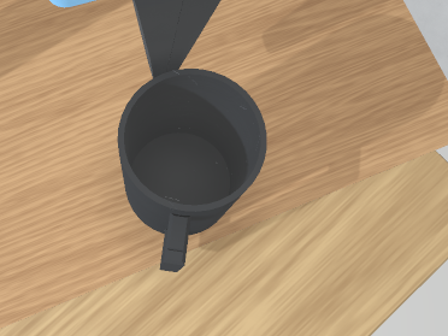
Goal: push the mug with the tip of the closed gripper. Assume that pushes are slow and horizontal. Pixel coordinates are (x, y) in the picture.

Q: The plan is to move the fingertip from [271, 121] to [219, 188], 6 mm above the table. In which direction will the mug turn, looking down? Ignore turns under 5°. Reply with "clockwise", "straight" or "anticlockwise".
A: clockwise
